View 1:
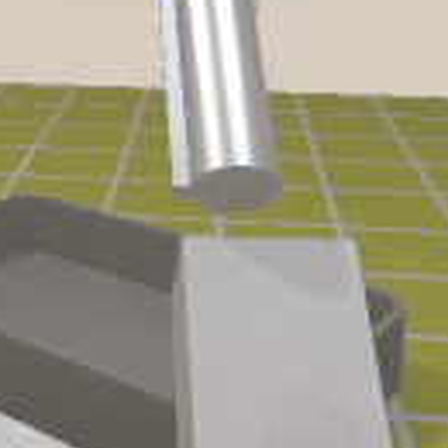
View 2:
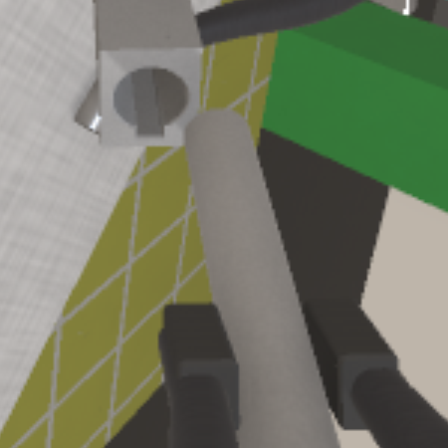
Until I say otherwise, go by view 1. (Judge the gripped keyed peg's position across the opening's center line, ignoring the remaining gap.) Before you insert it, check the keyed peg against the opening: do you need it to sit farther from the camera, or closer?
Farther

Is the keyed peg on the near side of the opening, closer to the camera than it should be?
Yes

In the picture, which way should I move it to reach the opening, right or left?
right
